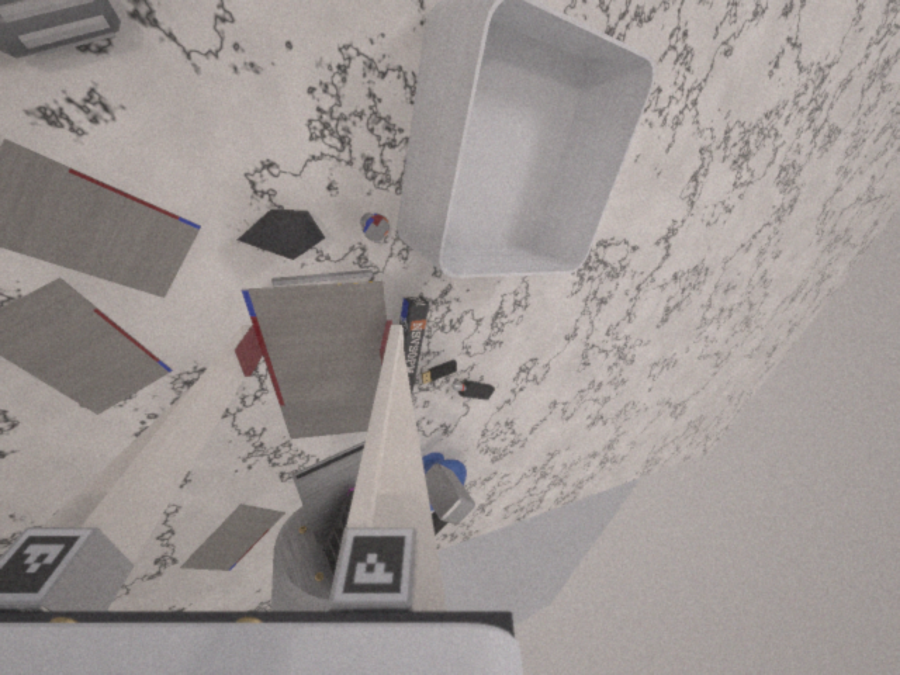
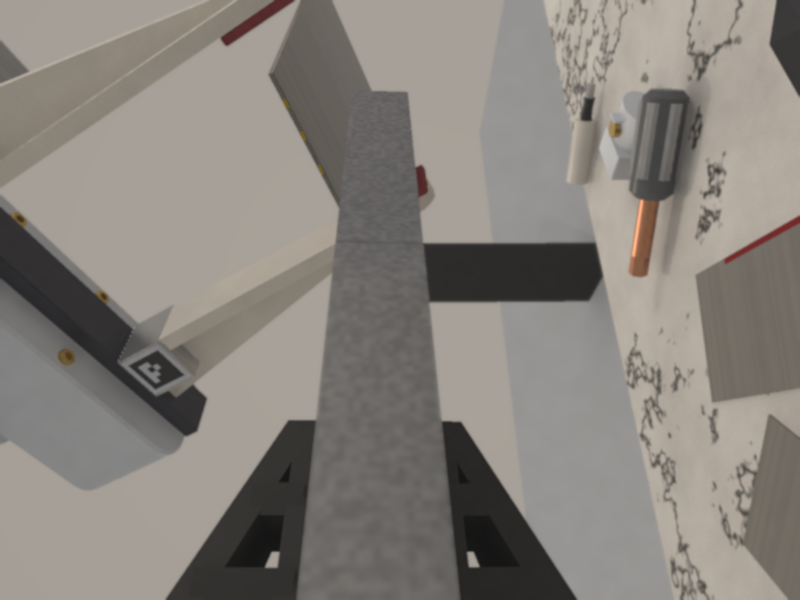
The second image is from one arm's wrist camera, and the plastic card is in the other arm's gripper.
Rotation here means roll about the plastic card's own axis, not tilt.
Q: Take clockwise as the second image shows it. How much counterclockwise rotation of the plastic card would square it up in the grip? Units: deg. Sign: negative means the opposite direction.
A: 8
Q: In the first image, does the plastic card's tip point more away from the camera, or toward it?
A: Away
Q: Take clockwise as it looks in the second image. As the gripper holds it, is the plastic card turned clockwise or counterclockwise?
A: Clockwise
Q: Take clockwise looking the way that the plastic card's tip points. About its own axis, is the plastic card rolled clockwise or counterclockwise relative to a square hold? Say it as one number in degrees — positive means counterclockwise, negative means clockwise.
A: 8
